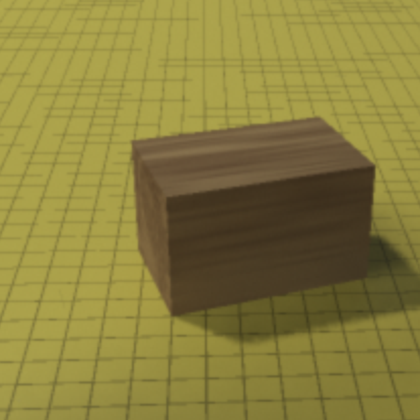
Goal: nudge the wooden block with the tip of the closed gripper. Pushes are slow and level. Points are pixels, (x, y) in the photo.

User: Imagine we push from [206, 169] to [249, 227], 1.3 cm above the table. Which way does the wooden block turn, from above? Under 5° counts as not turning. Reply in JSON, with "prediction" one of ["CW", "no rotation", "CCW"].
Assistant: {"prediction": "no rotation"}
